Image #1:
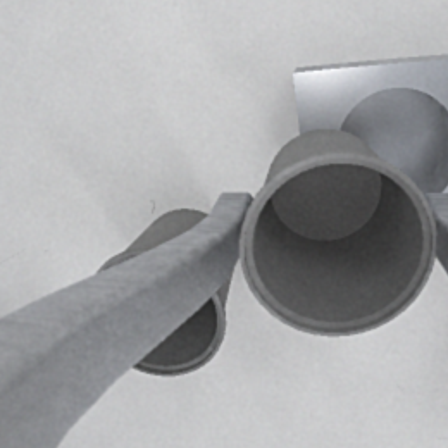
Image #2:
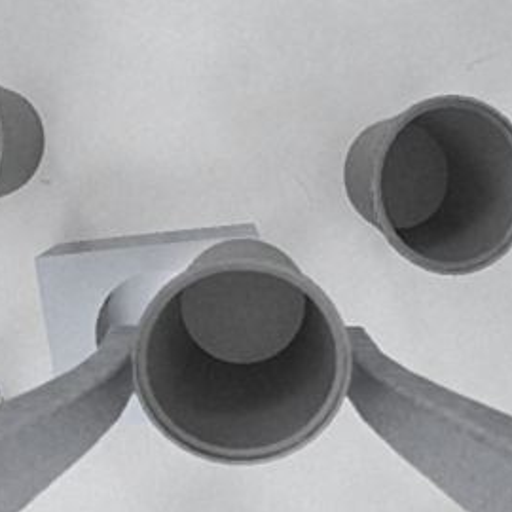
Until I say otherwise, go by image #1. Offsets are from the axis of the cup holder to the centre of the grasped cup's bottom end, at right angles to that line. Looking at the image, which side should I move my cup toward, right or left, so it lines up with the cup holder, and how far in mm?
Right, 23.0 mm

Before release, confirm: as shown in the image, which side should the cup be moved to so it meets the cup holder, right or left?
Right

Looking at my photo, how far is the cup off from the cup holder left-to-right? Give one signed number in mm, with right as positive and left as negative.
-23.0 mm

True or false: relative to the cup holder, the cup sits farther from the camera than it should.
True

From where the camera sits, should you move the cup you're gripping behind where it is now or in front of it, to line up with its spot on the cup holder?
In front

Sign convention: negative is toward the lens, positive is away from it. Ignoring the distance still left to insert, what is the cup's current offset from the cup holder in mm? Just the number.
2.8

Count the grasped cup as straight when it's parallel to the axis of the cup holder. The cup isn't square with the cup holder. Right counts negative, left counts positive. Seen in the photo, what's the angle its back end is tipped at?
-3°
